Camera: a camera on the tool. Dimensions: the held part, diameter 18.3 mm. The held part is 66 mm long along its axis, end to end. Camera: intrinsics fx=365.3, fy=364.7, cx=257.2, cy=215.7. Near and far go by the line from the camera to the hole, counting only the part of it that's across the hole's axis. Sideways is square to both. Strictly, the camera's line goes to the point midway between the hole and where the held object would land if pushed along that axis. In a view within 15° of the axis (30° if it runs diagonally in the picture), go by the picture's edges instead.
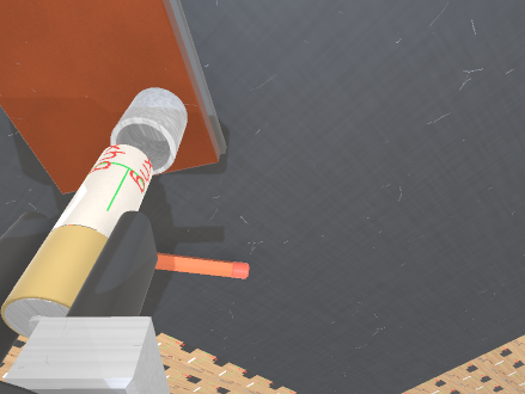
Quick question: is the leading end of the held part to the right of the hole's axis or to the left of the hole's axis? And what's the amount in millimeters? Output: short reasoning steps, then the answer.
Leading end at x=127, y=166, hole at x=143, y=148
Gap along the axis ≈ 11.9 mm
Pushed straight in, it lands at x=135, y=150
Its miss has a component of 6.0 px to the left
Scale that way ≈ 2.8 px/mm
Offset = 6.0 / 2.8 = 2.1 mm
=> Left, 2.1 mm
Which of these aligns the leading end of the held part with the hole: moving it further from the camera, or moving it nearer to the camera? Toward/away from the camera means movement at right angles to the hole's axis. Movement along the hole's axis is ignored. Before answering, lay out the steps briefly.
Leading end at x=127, y=166, hole at x=143, y=148
Gap along the axis ≈ 11.9 mm
Pushed straight in, it lands at x=135, y=150
Its miss has a component of 5.2 px further from the camera
Scale that way ≈ 2.19 px/mm
Offset = 5.2 / 2.19 = 2.4 mm
=> Nearer
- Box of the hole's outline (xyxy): [115, 123, 170, 170]
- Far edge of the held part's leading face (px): x=118, y=184
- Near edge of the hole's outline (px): x=153, y=127
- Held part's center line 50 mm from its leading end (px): x=72, y=271
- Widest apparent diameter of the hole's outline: 57 px
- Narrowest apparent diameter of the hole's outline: 45 px
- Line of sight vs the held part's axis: 36°
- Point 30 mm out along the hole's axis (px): x=120, y=194
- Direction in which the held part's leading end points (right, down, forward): [0.00, -0.63, 0.77]
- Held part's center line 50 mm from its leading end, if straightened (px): x=72, y=271
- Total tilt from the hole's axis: 0°
